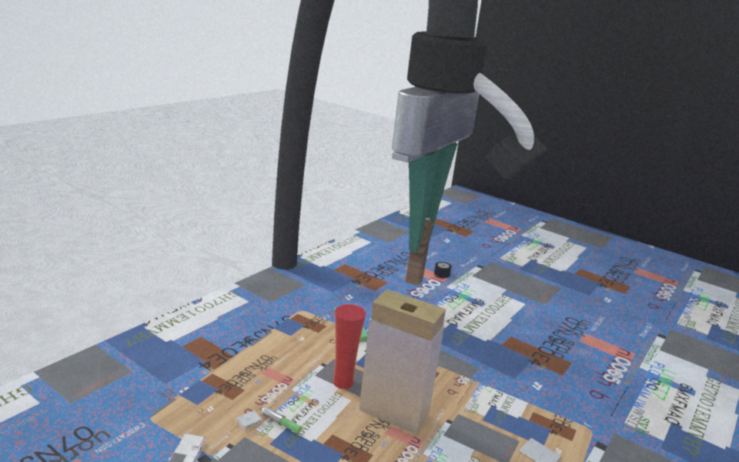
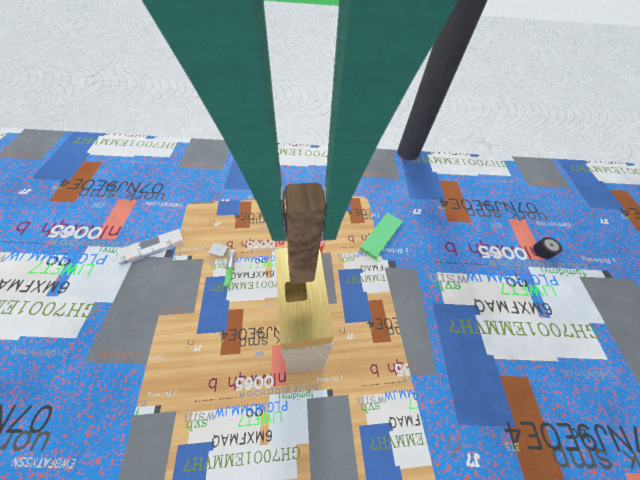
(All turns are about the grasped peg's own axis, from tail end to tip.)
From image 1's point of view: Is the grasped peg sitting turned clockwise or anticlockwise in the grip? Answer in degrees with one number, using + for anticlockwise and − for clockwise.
6

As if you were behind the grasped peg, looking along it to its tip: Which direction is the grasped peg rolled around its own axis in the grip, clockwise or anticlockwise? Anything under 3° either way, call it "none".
anticlockwise
